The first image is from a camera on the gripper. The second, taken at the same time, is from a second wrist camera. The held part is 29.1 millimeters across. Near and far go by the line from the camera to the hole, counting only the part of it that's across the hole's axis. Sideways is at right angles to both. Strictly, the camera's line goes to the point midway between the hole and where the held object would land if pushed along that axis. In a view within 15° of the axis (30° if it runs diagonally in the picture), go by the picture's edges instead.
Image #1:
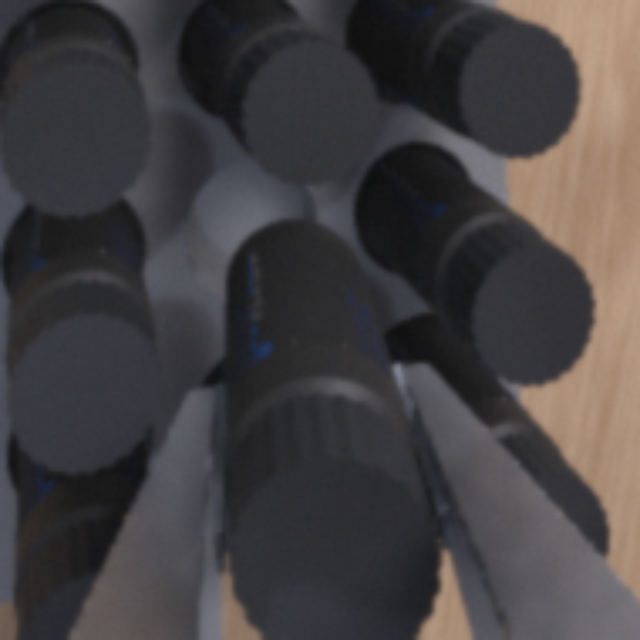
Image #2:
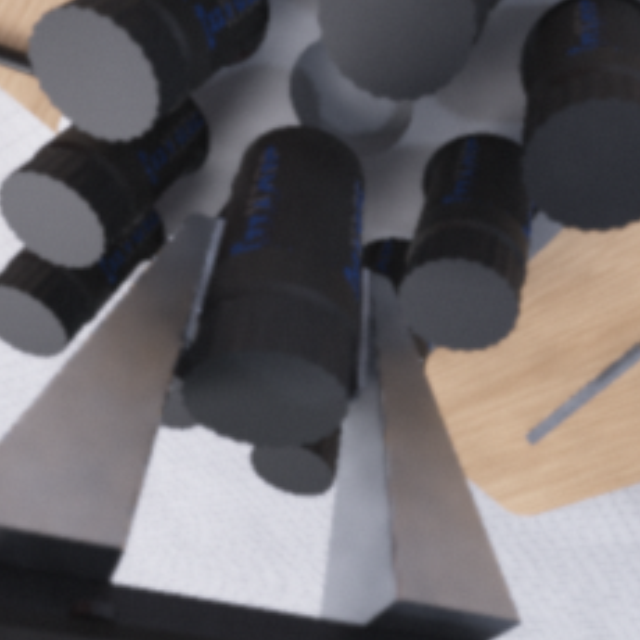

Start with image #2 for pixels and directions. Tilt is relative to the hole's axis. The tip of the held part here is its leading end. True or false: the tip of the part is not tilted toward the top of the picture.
False
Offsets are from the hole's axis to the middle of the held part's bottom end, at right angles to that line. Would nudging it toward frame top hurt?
No
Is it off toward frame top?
No
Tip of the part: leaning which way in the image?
Left
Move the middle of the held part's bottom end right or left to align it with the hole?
Right
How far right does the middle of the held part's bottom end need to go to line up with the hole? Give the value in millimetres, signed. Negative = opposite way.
2.2
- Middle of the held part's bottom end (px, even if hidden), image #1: (294, 283)
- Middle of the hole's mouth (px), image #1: (252, 231)
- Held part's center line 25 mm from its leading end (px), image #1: (305, 362)
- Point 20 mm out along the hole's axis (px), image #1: (275, 269)
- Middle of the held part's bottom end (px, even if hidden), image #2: (302, 174)
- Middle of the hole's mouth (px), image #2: (350, 99)
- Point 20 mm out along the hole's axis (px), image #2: (329, 132)
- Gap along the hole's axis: 35.2 mm
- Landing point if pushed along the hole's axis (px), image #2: (343, 111)
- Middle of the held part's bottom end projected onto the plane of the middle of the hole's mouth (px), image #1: (251, 213)
